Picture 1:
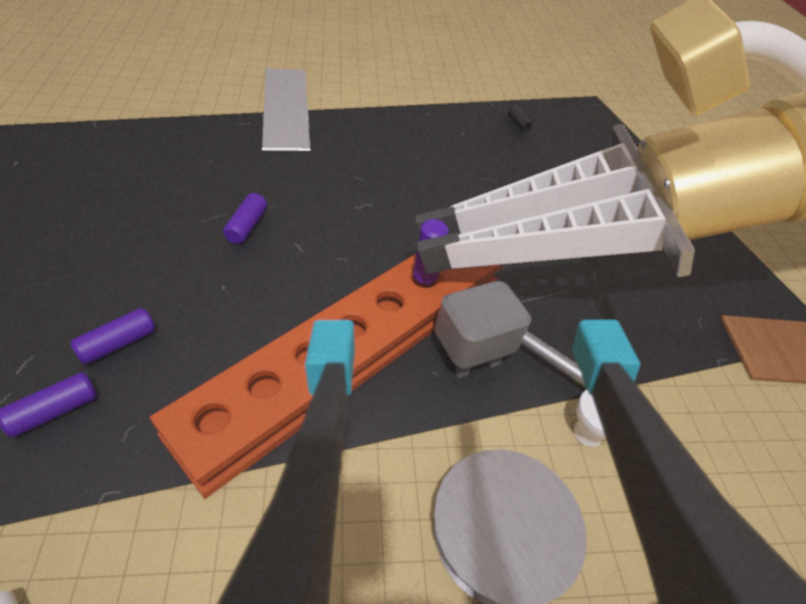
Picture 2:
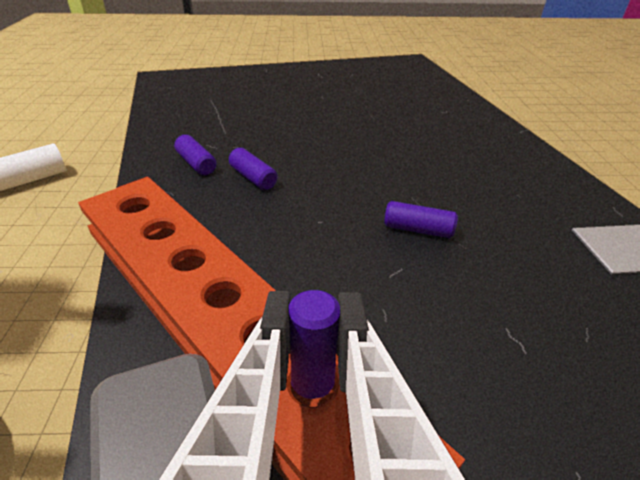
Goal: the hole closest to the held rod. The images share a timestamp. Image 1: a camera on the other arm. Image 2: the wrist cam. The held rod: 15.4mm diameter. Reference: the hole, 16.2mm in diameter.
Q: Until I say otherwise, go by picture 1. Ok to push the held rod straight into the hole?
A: Yes. It's lined up and straight, so guide it straight in.
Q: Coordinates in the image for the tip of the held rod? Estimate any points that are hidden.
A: [425, 275]
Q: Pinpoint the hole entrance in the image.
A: [424, 277]
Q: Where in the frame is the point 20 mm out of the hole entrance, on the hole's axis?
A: [429, 253]
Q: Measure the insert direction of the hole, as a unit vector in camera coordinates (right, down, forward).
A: [-0.11, 0.66, 0.74]
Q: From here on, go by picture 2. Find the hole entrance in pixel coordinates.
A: [312, 383]
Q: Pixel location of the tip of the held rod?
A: [312, 381]
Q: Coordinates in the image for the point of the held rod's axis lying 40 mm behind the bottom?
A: [314, 305]
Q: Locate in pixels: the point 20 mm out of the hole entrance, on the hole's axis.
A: [313, 348]
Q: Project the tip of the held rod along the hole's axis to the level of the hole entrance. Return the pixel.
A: [312, 383]
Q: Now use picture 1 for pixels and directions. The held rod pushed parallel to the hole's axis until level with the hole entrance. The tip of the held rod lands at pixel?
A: [424, 277]
